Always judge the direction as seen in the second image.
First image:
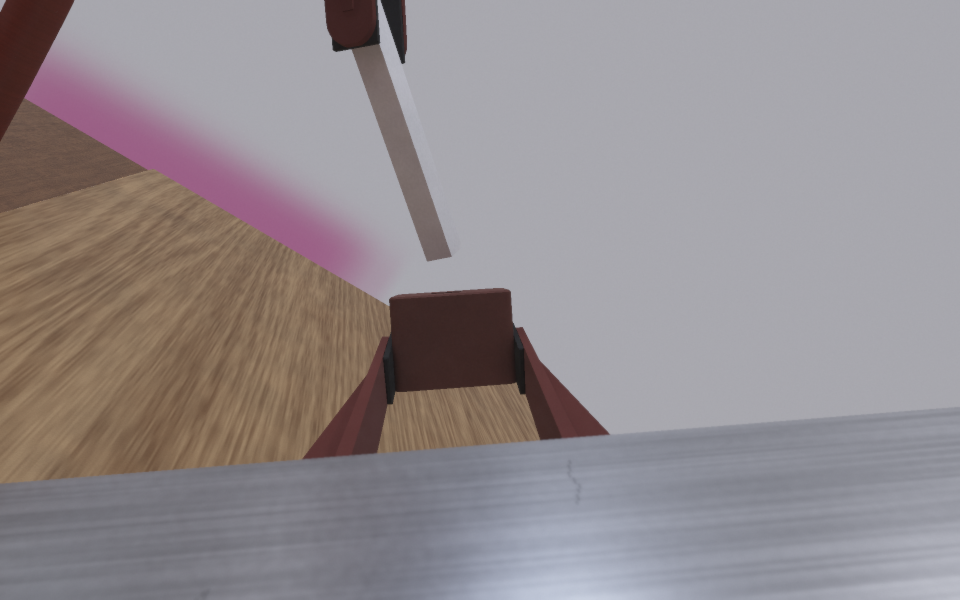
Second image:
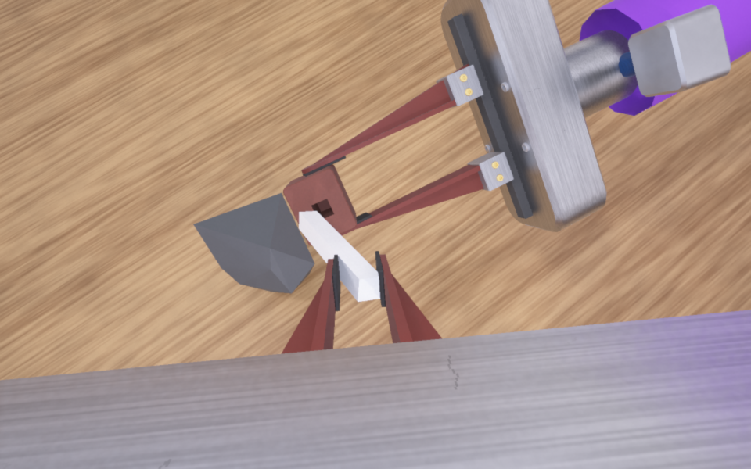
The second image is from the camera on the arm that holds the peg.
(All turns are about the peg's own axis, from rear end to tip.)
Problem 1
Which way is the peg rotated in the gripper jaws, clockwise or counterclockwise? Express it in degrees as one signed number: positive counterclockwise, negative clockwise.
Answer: -8.5
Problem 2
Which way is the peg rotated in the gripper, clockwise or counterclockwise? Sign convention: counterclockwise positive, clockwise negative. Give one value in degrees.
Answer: -8.5
